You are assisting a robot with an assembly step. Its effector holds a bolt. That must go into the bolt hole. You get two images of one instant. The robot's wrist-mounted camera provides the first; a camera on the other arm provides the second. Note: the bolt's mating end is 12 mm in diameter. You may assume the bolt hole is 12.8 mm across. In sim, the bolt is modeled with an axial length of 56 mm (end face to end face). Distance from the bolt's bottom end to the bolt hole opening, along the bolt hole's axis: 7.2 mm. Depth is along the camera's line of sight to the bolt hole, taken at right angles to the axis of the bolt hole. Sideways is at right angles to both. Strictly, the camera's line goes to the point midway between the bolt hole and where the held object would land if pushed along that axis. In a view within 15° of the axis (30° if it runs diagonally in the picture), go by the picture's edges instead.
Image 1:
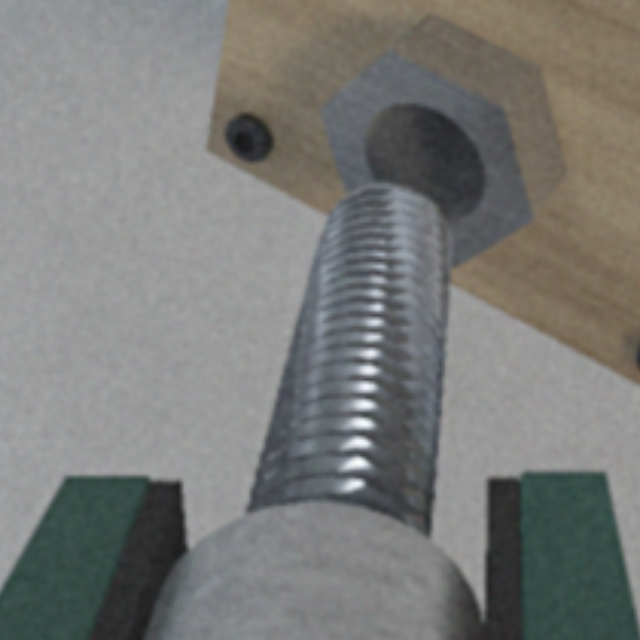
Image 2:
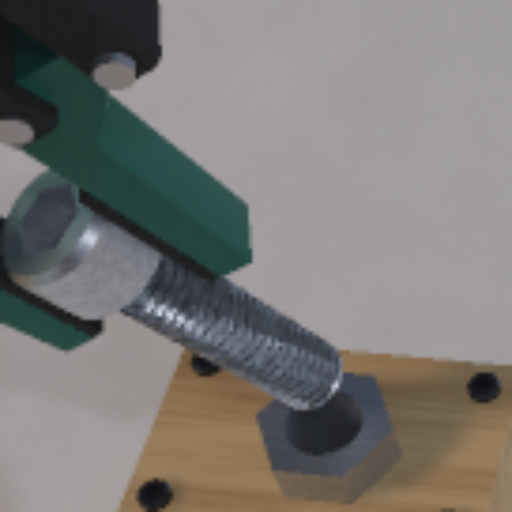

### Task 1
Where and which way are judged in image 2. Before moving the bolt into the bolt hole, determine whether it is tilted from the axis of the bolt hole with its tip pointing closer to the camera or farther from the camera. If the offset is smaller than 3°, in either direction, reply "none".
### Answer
none
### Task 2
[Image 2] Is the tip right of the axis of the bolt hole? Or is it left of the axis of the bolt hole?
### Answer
right
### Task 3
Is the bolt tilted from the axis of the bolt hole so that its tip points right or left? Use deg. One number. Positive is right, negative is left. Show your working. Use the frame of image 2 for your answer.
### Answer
Tip at [314, 377]
50 mm back along its center line: [82, 239]
If it were straight, that would be at [230, 154]
The difference has a component of 170.0 px left
At about 7.74 px/mm, that's 170.0 / 7.74 = 22.0 mm
Its back end leans asin(22.0 / 50) = 26° that way, so its tip points right
Final answer: 26
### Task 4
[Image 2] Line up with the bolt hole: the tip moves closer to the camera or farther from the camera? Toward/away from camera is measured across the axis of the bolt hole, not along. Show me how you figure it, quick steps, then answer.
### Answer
Image 2: tip at [314, 377], bolt hole at [324, 422]
Image 1: tip at [387, 239], bolt hole at [423, 163]
Let g be the gap along the axis, d the offset away from image 2's camera, and s the offset to the right in image 2
s ≈ 1.1 mm
In image 2 it looks 7.2 mm out along the axis: 0.61 g + 0.79 d = 7.2
In image 1 it looks 2.1 mm across the axis (right is positive): 0.79 d - 0.61 s = 2.1
Solving: g = 7.3 mm, d = 3.5 mm
Final answer: closer
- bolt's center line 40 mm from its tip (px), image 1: [330, 579]
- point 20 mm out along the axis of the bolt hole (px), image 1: [307, 294]
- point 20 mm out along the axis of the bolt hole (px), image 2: [295, 346]
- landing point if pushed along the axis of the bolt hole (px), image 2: [324, 403]
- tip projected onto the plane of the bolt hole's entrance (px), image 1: [424, 196]
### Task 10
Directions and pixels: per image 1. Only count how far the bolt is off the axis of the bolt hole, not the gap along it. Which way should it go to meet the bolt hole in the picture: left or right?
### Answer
Left
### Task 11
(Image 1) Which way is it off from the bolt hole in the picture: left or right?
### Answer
Right
